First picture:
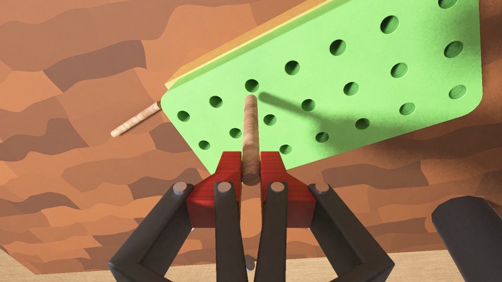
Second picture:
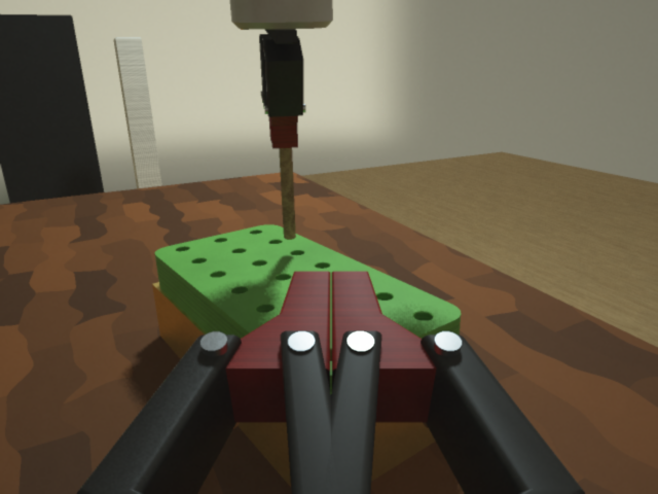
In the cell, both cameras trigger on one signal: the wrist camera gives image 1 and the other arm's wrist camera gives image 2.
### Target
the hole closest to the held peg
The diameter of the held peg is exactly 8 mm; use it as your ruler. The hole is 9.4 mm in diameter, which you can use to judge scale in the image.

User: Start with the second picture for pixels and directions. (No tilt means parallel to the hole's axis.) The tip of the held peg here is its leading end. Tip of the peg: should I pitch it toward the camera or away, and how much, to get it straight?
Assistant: Toward, 6°
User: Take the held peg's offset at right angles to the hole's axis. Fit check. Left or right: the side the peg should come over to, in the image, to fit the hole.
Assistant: Right
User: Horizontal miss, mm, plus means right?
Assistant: -4.4 mm
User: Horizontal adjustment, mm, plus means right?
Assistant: 4.4 mm
